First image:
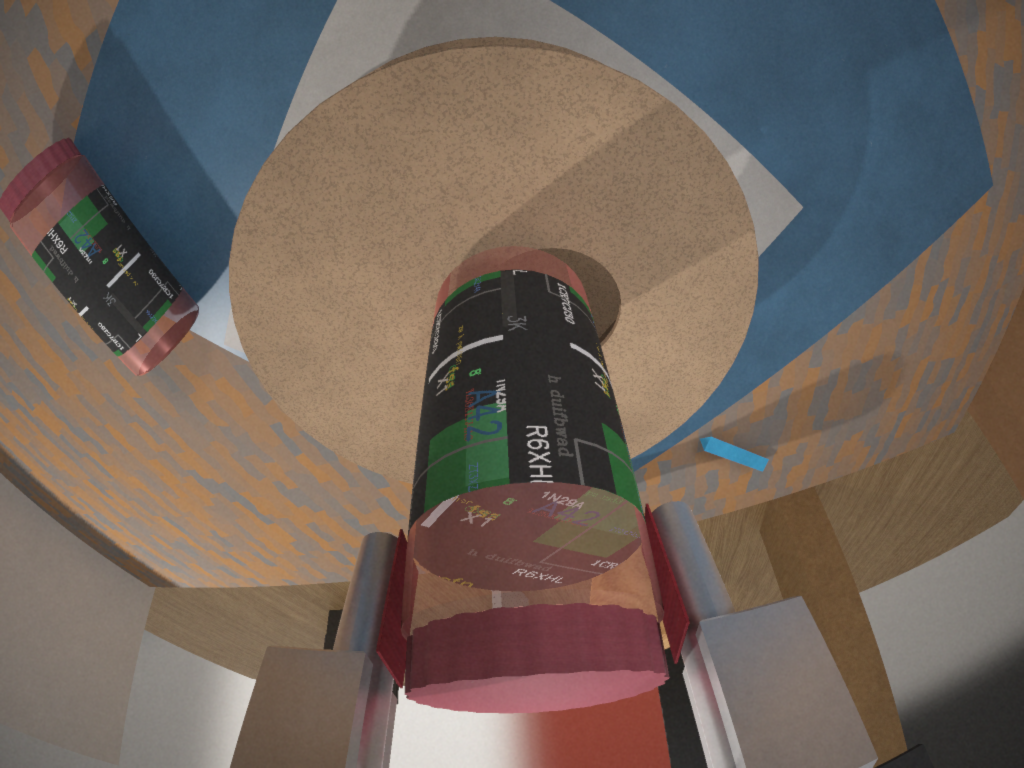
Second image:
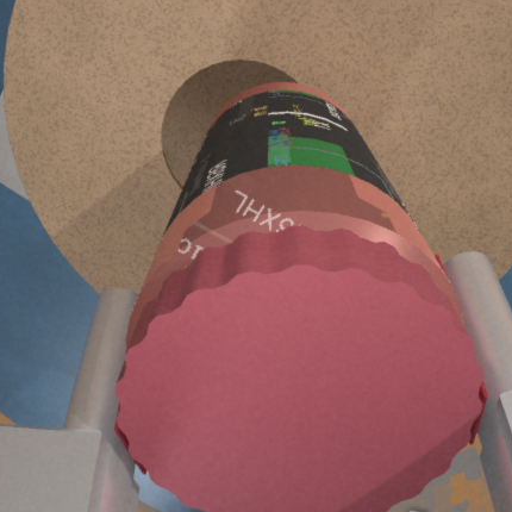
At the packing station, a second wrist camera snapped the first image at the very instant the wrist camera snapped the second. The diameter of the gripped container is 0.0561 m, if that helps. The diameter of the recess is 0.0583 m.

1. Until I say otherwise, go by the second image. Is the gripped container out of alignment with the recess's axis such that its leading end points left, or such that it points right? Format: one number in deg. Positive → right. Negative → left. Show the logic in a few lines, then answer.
Leading end at [281, 160]
50 mm back along its center line: [286, 214]
If it were straight, that would be at [282, 214]
The difference has a component of 3.1 px right
At about 3.73 px/mm, that's 3.1 / 3.73 = 0.8 mm
Its tail end leans asin(0.8 / 50) = 1° that way, so its leading end points left
Final answer: -1

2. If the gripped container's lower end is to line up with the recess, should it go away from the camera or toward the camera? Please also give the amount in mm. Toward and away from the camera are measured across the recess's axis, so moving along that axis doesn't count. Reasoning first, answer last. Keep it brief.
The second image: leading end at [281, 160], recess at [241, 140]
The first image: leading end at [511, 310], recess at [548, 314]
Let g be the gap along the axis, d the offset away from the second image's camera, and s the offset to the right in the second image
s ≈ 15.0 mm
In the second image it looks 3.1 mm out along the axis: 0.27 g + 0.95 d - 0.13 s = 3.1
In the first image it looks -4.0 mm out along the axis: 0.59 g - 0.76 d - 0.26 s = -4.0
Solving: g = 4.9 mm, d = 3.9 mm
Final answer: toward, 3.9 mm
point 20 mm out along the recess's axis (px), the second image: [237, 156]
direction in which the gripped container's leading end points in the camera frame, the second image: [-0.01, -0.21, 0.98]
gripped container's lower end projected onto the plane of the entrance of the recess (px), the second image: [281, 156]
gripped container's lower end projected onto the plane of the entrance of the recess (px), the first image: [510, 303]

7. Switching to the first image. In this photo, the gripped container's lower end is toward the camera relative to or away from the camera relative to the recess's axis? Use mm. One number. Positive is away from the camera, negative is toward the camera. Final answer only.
-7.8

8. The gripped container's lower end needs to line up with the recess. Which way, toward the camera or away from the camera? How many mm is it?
away, 7.8 mm

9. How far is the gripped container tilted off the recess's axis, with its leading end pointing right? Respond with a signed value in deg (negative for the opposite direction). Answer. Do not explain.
1

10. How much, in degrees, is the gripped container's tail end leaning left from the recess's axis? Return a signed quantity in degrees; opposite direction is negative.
1
